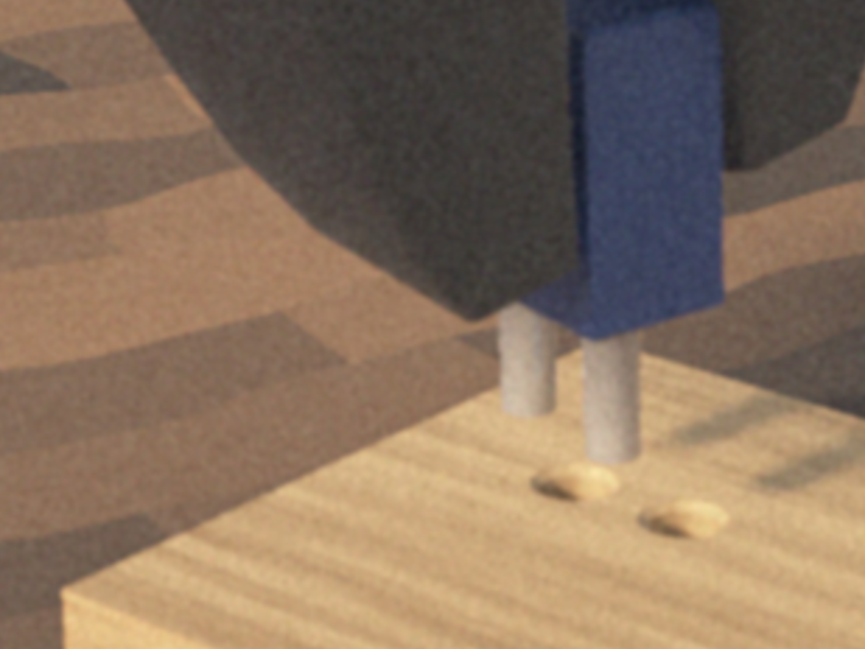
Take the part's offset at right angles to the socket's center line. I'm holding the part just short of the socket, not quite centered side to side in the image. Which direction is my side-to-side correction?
Rightward.
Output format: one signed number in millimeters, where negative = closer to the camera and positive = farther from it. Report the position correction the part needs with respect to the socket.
3.5
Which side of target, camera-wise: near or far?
Near.
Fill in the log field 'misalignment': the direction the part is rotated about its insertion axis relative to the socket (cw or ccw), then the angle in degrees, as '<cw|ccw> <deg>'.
cw 15
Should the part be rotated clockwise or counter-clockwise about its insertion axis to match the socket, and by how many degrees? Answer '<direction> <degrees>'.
counter-clockwise 15
